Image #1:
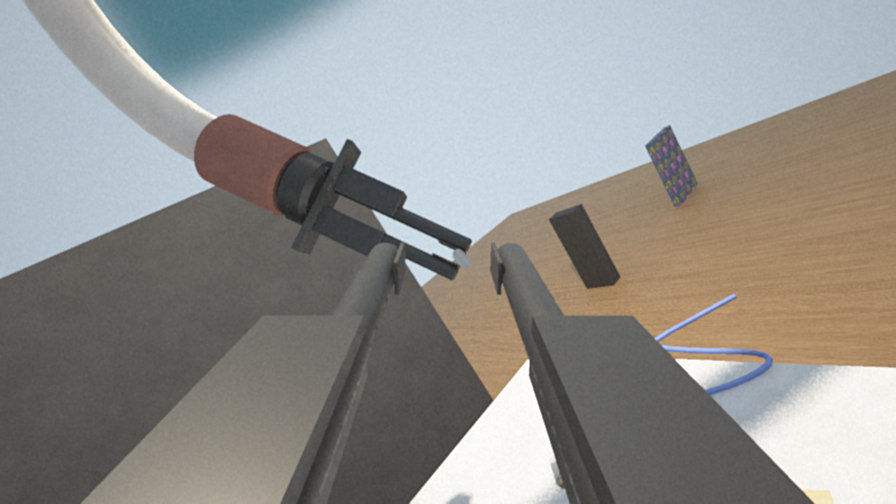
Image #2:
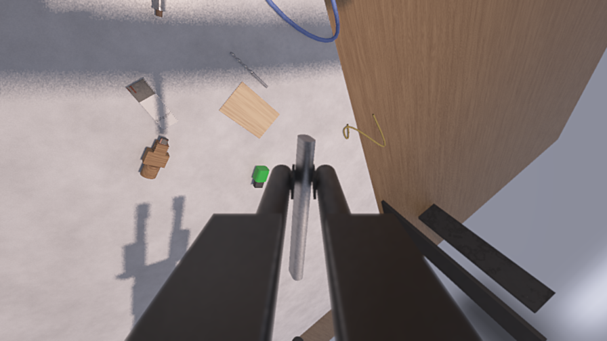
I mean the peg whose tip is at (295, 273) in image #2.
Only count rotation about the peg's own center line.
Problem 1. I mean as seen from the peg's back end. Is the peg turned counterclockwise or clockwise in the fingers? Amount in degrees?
counterclockwise, 23°
